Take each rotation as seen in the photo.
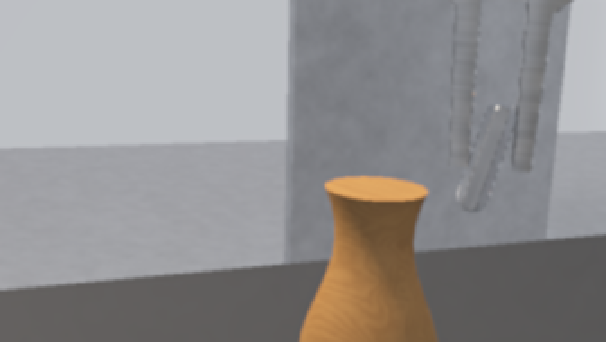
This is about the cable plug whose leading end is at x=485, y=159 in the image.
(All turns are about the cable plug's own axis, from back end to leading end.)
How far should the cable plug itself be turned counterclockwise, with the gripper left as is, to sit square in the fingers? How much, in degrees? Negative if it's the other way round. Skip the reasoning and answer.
+15
